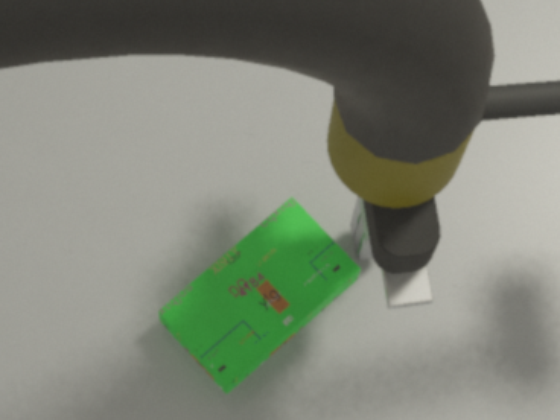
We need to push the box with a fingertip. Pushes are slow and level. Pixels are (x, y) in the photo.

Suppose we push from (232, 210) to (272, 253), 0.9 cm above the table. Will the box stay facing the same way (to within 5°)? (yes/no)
no
